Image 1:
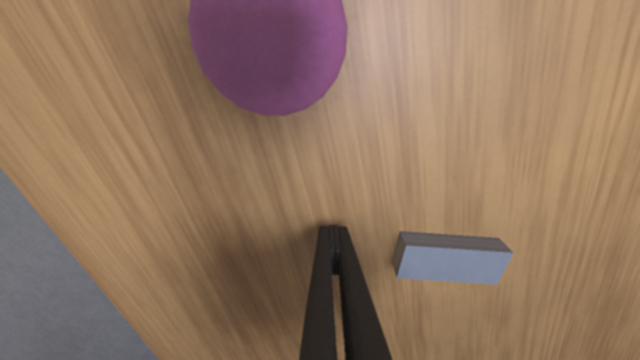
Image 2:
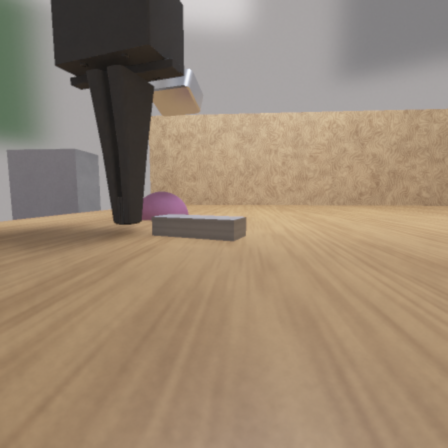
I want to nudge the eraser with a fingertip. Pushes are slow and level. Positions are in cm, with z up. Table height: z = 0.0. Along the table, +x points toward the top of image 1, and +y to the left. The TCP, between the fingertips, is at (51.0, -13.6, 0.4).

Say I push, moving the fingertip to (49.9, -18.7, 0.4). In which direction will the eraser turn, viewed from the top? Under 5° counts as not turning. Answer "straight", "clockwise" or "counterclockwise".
straight

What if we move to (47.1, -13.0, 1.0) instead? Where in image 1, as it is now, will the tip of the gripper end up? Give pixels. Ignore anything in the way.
(321, 296)
